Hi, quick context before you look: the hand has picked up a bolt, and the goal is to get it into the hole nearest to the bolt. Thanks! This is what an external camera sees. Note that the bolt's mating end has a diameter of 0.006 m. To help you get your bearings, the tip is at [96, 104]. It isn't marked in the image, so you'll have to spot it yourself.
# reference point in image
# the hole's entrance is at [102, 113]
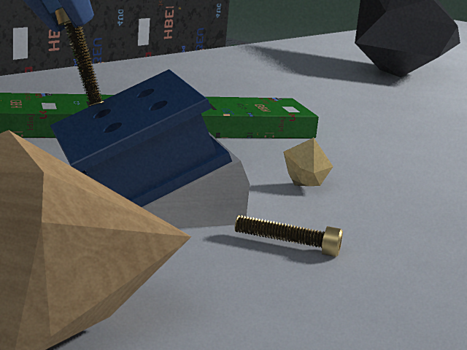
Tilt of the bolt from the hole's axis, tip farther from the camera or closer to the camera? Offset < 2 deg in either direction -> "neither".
Closer
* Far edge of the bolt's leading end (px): [95, 104]
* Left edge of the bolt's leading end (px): [88, 106]
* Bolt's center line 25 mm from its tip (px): [75, 34]
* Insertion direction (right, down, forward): [0.33, 0.83, 0.45]
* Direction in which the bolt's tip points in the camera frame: [0.27, 0.96, 0.11]
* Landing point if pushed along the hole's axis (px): [100, 113]
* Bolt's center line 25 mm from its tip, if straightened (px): [65, 39]
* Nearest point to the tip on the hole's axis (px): [97, 104]
